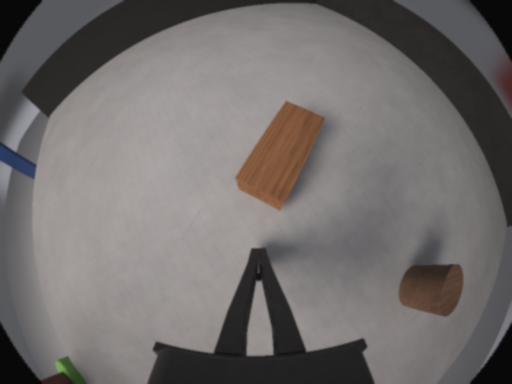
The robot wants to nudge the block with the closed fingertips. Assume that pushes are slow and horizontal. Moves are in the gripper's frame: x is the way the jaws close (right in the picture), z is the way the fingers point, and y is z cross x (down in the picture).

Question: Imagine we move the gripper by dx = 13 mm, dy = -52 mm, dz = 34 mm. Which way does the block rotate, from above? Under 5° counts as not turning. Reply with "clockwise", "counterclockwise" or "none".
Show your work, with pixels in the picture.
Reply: The push goes from [258, 257] to [272, 183].
In the picture, it goes mostly up.
The center of mass is at [284, 151]. Projected to the push's height, it's at [282, 156].
The push's line passes through the center of mass.
Pushing up, through the center of mass, slides it with almost no turn.
Answer: none
